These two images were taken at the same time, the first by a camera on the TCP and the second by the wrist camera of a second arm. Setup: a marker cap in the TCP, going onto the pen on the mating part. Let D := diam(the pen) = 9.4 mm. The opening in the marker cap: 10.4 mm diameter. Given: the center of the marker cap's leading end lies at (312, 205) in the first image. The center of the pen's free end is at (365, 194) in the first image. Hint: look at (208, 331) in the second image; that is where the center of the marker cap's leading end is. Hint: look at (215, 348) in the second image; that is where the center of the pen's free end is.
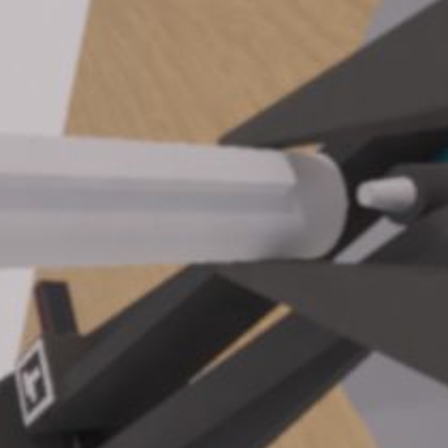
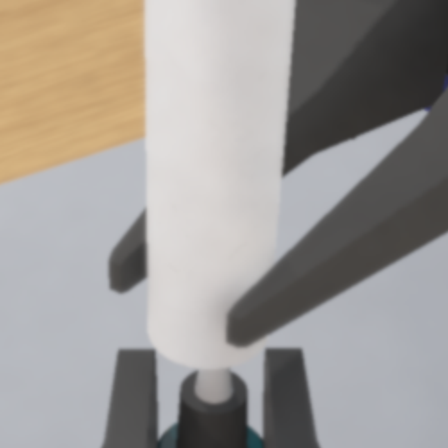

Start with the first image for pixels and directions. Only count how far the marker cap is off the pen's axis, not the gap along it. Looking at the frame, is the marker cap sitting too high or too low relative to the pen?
Too low
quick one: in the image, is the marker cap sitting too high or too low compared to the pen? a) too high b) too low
b
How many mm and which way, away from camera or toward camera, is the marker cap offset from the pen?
4 mm away from the camera.
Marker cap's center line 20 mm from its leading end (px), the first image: (181, 204)
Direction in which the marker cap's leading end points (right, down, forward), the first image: [0.84, -0.06, 0.53]
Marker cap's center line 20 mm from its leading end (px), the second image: (213, 181)
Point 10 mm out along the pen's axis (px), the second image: (218, 281)
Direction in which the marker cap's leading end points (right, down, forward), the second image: [-0.03, 0.73, 0.68]
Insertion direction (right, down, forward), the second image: [-0.03, 0.73, 0.68]
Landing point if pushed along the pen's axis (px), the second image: (207, 370)
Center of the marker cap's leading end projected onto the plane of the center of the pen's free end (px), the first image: (345, 206)
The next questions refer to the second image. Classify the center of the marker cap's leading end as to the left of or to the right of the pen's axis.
Left
